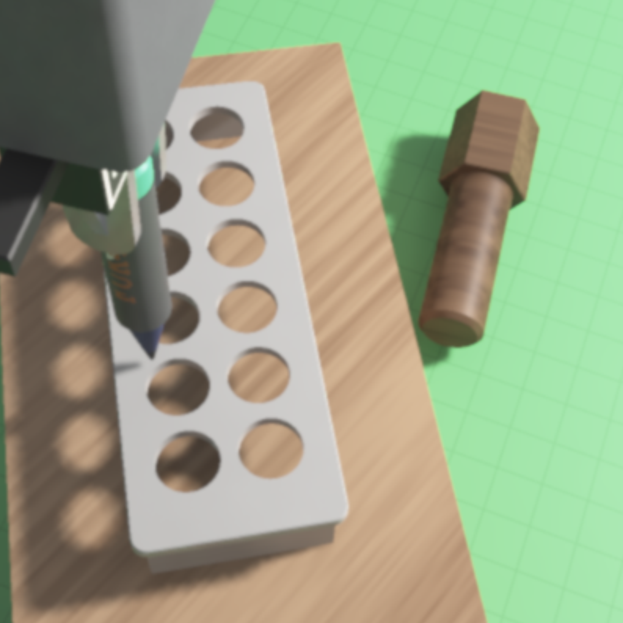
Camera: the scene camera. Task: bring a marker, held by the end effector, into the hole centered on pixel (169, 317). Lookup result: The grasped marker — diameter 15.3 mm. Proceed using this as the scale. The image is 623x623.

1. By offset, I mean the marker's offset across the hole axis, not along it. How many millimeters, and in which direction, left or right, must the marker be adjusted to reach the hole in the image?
6.8 mm, right
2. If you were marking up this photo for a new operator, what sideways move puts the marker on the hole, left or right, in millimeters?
Right, 6.8 mm
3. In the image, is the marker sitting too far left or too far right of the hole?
Left
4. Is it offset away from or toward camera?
Toward
